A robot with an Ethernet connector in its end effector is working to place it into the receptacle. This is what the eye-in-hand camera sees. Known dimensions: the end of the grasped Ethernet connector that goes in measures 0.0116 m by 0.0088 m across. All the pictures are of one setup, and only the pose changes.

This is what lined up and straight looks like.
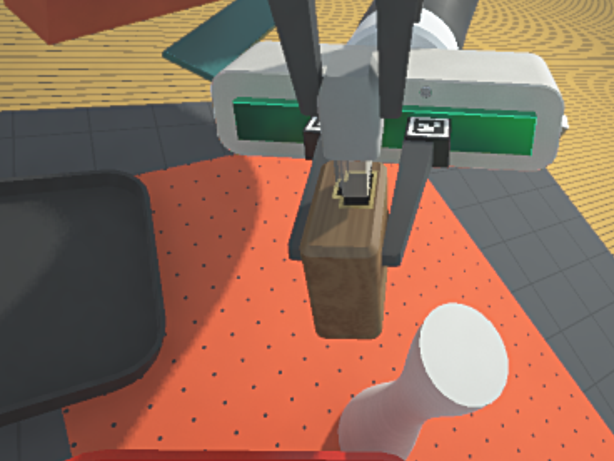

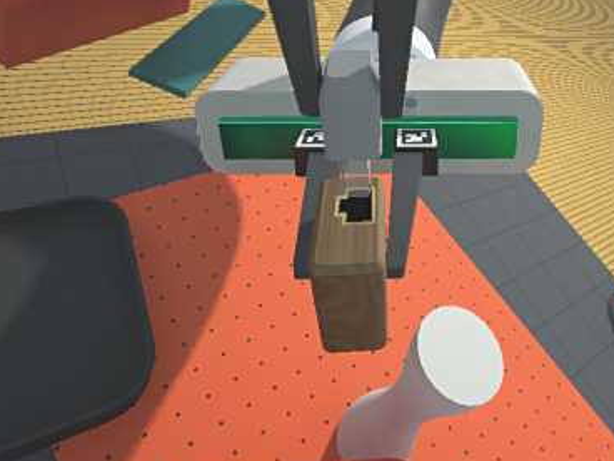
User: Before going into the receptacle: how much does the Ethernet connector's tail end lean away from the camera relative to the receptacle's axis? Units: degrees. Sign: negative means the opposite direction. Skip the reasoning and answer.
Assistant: 0

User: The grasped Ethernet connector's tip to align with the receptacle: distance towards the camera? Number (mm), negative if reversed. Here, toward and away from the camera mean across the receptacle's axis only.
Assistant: 0.0

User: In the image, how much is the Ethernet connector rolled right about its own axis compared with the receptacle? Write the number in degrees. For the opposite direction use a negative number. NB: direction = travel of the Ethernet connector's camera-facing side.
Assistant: 0

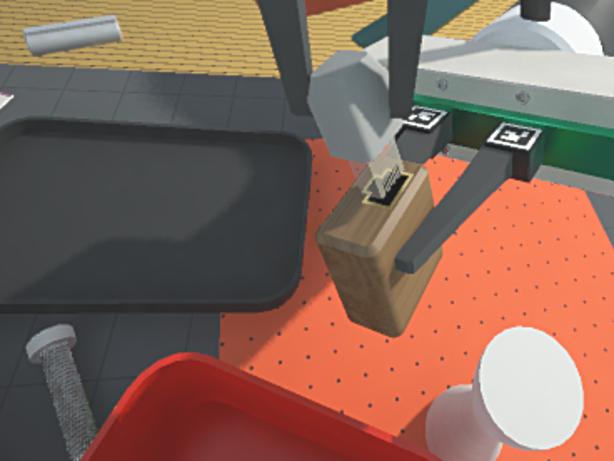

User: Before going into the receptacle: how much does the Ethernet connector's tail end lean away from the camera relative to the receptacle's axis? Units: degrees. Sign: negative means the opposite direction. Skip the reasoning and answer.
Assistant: 2

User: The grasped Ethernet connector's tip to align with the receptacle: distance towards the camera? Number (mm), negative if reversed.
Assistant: -1.2

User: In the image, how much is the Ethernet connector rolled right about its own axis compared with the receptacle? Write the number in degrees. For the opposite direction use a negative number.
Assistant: -3

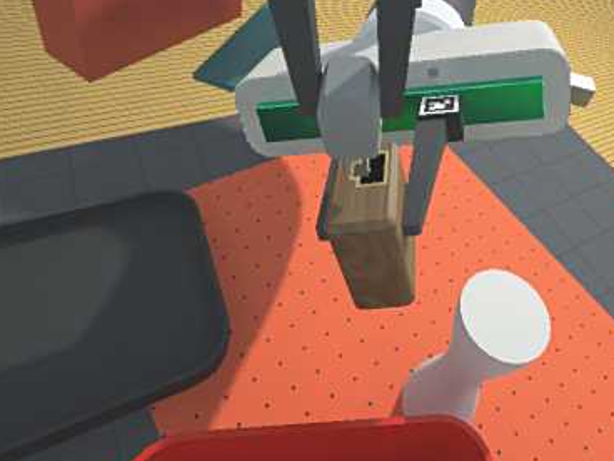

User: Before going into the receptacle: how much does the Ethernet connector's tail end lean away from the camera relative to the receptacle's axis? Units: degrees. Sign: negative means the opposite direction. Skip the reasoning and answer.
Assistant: -21

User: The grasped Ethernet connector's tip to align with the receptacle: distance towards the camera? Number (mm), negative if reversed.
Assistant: -1.1

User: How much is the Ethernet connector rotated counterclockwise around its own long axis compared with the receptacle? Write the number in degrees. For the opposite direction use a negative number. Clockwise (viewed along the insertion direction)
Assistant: -1

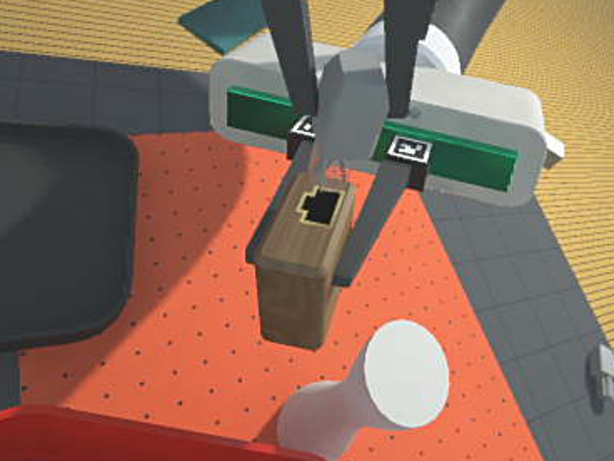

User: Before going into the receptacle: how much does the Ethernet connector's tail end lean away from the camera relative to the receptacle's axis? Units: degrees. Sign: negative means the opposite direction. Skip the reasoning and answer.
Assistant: -3

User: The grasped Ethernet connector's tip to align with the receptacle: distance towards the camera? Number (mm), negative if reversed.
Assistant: 1.3

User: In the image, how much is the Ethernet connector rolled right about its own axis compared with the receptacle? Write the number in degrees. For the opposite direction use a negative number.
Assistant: 25

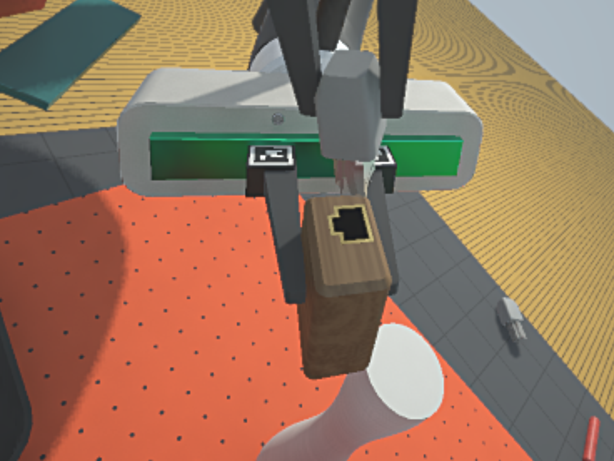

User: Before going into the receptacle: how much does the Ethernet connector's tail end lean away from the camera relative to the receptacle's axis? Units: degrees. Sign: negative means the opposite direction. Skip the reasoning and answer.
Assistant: -4

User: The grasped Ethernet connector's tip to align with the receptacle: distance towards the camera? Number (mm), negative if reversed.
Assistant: 2.7

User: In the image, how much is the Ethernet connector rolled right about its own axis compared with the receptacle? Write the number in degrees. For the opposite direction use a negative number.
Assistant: -24
